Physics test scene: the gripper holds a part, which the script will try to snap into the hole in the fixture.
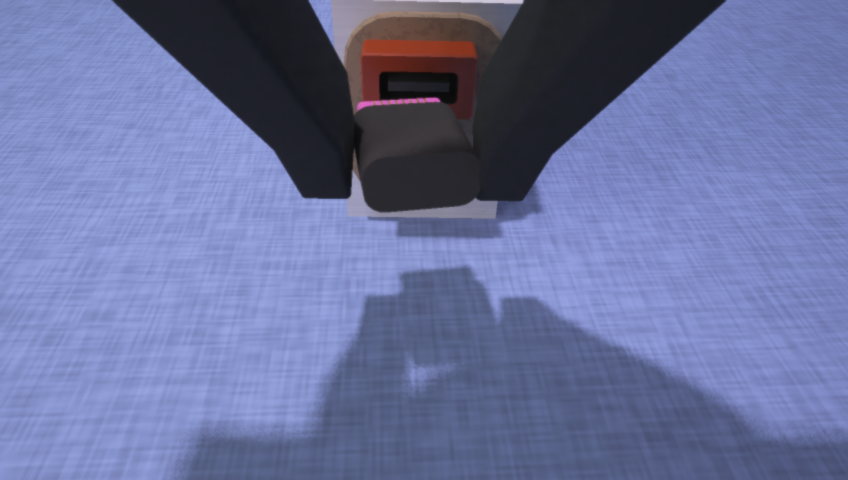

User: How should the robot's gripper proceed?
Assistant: Swing the part's back end 9.7° left and 4.9° away from the camera, pivoting on its tip. Move the part 4.3 mm right. Then slide it straight in.
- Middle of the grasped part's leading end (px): [399, 115]
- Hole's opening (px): [418, 88]
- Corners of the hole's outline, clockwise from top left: [378, 71], [459, 72], [456, 104], [379, 103]
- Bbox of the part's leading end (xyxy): [356, 96, 440, 134]
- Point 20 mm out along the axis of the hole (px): [418, 130]
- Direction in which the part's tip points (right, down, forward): [-0.18, -0.57, 0.80]
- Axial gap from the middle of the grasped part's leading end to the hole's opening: 13.2 mm
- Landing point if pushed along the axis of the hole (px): [400, 89]
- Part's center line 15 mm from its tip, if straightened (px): [397, 152]
